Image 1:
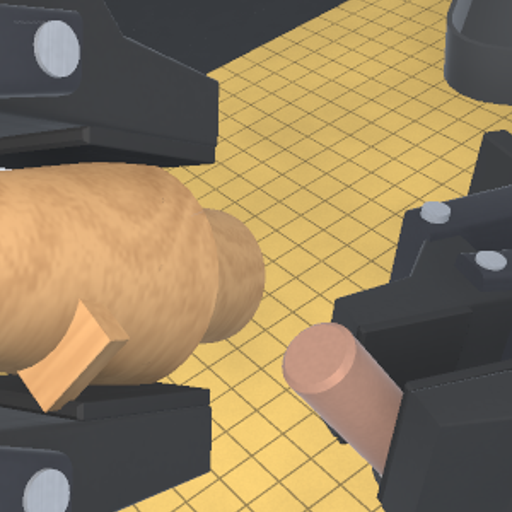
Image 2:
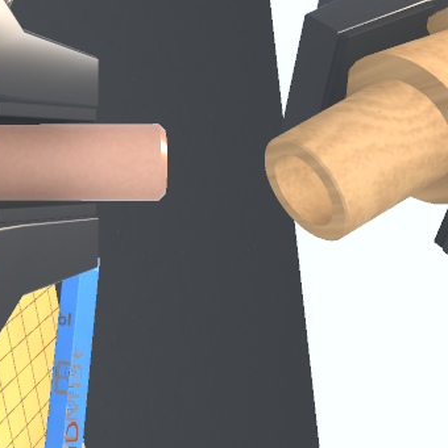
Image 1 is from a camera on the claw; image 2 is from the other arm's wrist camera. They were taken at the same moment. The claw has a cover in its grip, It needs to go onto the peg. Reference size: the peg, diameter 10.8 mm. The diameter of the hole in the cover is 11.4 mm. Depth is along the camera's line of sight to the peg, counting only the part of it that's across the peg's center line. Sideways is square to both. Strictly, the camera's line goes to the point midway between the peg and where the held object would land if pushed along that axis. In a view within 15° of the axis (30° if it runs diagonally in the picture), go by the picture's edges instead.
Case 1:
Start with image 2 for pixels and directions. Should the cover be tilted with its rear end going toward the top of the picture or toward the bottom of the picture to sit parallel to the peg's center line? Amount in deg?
27° down
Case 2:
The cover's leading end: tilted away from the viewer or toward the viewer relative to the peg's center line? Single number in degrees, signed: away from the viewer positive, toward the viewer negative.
-18
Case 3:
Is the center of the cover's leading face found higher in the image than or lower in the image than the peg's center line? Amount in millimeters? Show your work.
Leading end at [302, 190], peg at [164, 162]
Gap along the axis ≈ 19.5 mm
Pushed straight on, it lands at [162, 189]
Its miss has a component of 27.2 px toward the bottom of the picture
Scale that way ≈ 7.07 px/mm
Offset = 27.2 / 7.07 = 3.8 mm
So: 3.8 mm lower
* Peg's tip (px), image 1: [315, 354]
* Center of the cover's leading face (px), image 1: [205, 275]
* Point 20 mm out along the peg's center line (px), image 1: [238, 273]
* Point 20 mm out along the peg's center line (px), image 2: [313, 162]
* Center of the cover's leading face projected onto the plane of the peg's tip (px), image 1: [281, 352]
